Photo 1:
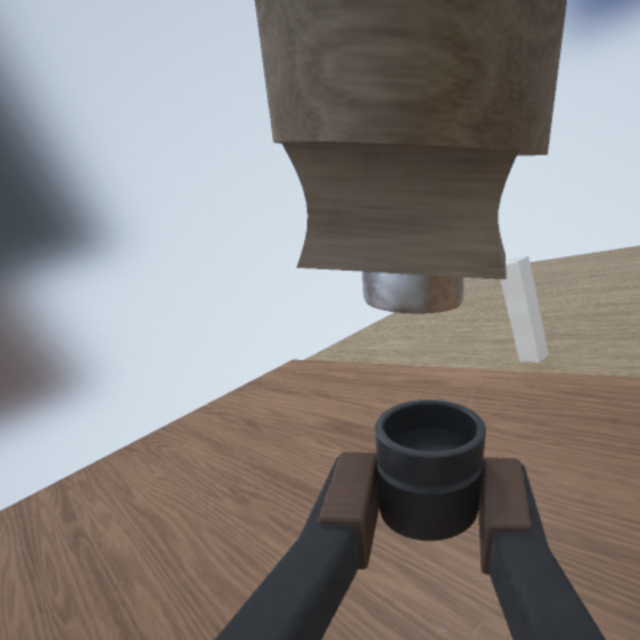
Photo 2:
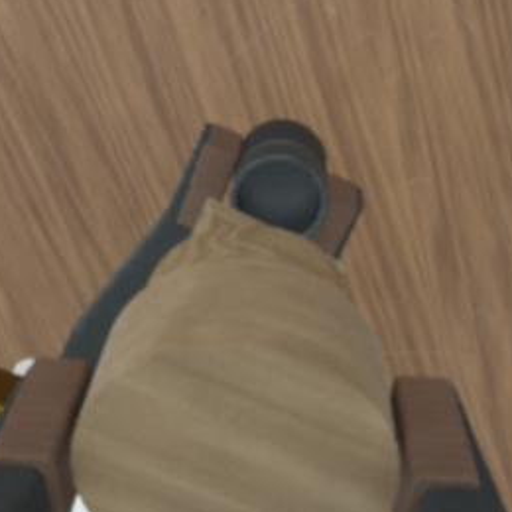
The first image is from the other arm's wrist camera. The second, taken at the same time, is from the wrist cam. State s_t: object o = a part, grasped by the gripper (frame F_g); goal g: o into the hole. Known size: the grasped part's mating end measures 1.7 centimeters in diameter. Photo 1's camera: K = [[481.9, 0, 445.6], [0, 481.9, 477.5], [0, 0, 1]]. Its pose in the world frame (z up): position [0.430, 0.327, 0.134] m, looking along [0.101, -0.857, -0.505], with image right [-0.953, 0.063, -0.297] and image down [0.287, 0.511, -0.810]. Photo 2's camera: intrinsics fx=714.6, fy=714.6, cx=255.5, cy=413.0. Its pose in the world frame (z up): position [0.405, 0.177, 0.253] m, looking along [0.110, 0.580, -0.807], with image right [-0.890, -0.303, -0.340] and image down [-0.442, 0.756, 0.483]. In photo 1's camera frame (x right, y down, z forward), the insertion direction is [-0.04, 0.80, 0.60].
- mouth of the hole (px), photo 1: [430, 424]
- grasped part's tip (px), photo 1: [413, 301]
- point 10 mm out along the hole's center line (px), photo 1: [431, 380]
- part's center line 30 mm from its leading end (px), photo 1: [413, 74]
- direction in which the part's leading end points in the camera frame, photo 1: [-0.04, 0.84, 0.54]
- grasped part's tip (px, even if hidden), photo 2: [253, 268]
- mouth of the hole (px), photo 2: [278, 204]
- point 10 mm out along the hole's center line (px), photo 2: [276, 225]
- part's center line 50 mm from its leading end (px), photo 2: [239, 421]
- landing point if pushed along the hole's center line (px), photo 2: [260, 210]
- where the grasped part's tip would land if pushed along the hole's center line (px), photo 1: [414, 431]
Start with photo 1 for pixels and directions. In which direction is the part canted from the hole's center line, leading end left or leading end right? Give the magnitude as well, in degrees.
left, 0.1°
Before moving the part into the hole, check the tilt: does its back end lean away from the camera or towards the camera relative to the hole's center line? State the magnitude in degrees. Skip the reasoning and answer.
away, 3.8°
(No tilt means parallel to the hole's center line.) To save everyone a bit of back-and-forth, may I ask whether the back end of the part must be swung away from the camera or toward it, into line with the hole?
Toward
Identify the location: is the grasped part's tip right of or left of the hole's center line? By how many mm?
left, 3 mm
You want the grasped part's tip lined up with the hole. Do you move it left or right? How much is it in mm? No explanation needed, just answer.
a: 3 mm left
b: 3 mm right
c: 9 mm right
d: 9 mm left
b
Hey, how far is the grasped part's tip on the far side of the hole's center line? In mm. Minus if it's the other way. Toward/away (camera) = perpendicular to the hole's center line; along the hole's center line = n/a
-3
